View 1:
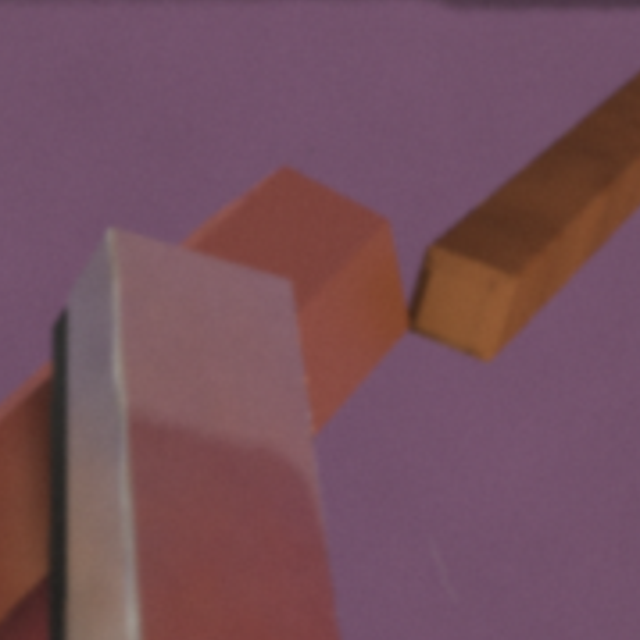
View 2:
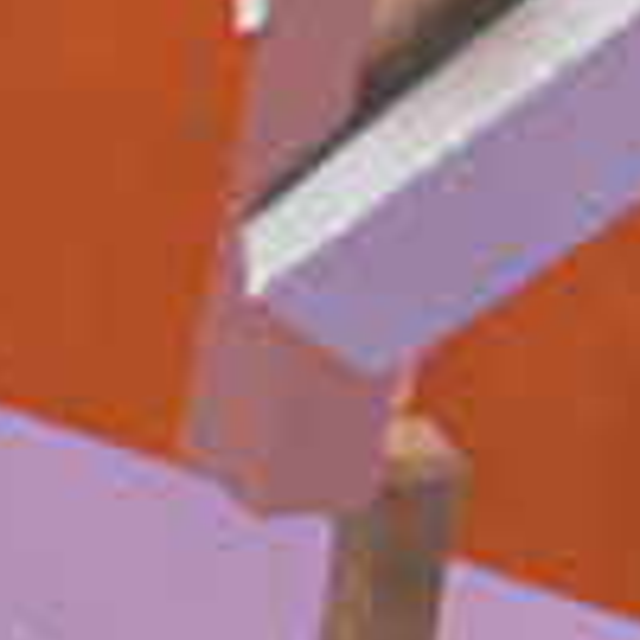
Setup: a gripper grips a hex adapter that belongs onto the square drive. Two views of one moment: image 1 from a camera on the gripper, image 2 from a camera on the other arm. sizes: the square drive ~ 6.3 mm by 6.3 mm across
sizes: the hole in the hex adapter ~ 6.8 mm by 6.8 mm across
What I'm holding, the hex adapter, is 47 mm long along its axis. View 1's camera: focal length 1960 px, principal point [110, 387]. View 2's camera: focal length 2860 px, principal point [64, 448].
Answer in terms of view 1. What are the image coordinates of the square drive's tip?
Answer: [453, 309]
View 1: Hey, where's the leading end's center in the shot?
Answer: [309, 270]
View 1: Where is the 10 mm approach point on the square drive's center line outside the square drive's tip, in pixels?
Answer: [396, 362]
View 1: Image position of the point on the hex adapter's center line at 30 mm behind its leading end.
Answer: [68, 512]
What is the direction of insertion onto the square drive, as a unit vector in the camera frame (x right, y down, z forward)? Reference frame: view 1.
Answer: [0.48, -0.35, 0.80]
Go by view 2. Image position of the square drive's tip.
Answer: [407, 439]
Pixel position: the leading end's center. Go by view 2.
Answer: [286, 447]
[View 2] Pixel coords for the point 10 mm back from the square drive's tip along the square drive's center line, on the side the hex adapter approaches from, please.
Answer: [427, 317]
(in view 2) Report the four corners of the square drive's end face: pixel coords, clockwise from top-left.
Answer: [357, 423], [425, 412], [458, 454], [389, 467]
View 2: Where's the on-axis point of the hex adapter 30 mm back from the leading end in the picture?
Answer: [367, 96]
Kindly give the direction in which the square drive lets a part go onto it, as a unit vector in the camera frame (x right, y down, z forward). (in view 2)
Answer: [-0.06, 0.81, 0.59]
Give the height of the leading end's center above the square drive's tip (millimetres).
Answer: 2 mm
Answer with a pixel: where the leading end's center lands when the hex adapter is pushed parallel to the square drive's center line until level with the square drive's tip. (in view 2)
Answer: [283, 465]
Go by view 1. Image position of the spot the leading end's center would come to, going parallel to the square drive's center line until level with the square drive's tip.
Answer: [318, 263]
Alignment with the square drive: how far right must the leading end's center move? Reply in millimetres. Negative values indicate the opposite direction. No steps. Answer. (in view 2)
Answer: +8
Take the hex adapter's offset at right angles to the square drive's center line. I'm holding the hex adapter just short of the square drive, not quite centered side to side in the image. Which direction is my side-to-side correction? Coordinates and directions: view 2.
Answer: Rightward.
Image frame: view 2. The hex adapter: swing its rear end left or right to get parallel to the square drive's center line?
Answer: Left
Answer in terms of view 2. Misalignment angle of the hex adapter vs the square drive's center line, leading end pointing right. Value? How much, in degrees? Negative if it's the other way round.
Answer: -4
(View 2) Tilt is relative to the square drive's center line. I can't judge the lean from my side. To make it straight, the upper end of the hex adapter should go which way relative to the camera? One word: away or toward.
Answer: away
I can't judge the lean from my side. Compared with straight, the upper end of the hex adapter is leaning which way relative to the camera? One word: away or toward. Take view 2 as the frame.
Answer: toward
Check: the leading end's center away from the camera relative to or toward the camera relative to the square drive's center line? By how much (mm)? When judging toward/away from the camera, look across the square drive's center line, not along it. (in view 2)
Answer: Toward, 5 mm
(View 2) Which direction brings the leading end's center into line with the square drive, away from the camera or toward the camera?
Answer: Away
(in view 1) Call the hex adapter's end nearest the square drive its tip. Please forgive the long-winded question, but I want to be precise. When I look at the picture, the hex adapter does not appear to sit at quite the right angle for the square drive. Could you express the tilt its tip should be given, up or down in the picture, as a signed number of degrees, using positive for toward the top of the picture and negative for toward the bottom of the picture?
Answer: -9°
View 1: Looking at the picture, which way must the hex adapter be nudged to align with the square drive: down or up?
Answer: Down
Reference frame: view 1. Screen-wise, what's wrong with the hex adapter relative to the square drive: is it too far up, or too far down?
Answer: It's too far up on the screen.
